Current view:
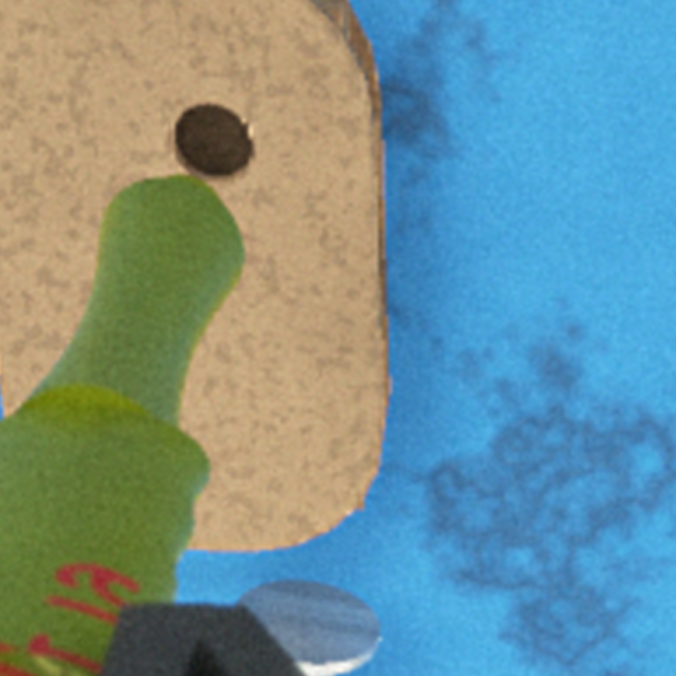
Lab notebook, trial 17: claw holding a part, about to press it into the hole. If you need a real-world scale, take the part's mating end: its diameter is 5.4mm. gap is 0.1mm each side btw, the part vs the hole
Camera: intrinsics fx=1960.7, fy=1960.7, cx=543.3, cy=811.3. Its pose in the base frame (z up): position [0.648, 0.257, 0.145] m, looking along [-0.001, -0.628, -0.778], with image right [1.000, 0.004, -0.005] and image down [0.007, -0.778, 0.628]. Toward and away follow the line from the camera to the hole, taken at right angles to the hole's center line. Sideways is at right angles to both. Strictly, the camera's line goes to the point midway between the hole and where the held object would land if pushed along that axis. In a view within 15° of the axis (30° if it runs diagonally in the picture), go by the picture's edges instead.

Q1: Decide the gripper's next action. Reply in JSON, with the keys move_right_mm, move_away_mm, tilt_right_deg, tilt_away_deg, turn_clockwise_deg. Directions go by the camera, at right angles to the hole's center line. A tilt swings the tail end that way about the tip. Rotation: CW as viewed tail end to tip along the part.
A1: {"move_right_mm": 0.0, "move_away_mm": 0.1, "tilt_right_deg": 0, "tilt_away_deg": 0, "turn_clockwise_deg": 0}
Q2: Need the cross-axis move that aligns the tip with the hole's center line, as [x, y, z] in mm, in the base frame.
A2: [0.0, -0.1, 0.0]
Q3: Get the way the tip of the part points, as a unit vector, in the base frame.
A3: [0.00, 0.00, -1.00]
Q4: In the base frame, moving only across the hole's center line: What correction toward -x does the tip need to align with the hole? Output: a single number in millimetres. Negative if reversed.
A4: 0.0
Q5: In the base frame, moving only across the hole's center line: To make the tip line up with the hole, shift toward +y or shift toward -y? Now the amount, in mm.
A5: 0.1 mm -y
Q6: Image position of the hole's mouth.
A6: (211, 145)
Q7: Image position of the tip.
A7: (185, 212)
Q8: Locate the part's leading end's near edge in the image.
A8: (198, 176)
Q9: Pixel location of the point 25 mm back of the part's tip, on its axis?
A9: (119, 387)
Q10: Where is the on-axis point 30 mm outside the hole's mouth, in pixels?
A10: (141, 330)
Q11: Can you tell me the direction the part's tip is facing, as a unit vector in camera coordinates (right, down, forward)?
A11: [0.01, -0.63, 0.78]
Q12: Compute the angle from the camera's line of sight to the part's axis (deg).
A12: 24
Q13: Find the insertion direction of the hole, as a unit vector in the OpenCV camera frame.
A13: [0.01, -0.63, 0.78]
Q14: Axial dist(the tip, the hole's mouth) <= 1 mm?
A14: No
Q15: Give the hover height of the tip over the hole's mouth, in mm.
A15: 12.5
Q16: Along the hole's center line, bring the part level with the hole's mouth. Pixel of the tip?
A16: (211, 144)
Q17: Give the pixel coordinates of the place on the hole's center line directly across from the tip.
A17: (185, 214)
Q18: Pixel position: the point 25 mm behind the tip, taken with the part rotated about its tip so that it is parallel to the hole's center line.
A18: (119, 386)
